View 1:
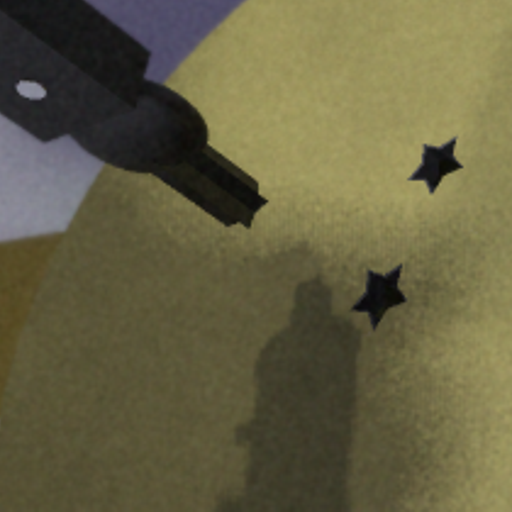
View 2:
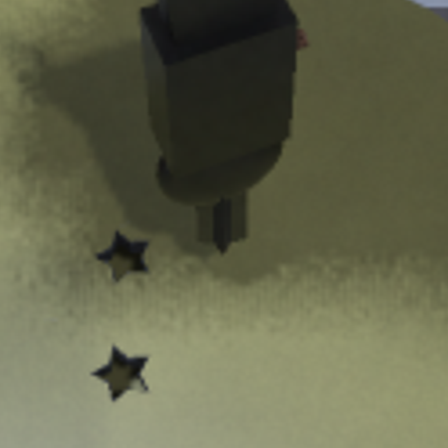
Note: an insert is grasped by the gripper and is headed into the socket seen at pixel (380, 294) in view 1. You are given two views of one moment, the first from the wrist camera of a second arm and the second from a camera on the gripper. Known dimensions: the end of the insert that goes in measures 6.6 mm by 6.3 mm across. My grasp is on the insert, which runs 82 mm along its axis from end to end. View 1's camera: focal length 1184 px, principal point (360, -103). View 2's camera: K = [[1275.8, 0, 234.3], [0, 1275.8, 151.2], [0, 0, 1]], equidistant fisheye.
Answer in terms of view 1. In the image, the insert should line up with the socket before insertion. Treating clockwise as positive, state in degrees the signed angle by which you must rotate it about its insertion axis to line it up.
+21°
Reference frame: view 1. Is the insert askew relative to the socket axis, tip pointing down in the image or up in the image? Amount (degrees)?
1° up
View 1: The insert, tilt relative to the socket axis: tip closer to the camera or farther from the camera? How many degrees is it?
2° farther
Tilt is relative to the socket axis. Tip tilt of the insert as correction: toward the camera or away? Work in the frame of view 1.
As correction, the tip should be tilted 2° toward the camera.
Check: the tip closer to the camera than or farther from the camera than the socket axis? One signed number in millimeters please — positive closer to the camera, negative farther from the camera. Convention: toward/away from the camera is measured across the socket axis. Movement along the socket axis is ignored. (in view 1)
-14.1
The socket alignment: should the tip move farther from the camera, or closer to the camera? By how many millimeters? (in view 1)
14.1 mm closer
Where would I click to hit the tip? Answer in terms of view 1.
(247, 207)
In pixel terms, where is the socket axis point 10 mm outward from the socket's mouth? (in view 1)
(330, 255)
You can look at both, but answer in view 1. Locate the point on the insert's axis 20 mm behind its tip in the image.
(137, 127)
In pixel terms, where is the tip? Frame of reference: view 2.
(221, 234)
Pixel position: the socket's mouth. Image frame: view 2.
(124, 256)
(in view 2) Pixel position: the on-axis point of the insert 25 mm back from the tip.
(220, 139)
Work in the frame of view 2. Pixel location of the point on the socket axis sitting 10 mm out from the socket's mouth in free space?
(121, 227)
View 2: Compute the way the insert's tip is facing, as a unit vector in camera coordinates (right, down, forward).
[0.00, 0.50, 0.86]
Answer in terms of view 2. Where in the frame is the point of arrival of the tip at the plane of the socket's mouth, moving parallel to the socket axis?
(220, 272)
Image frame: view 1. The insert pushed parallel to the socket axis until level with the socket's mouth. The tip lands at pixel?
(313, 258)
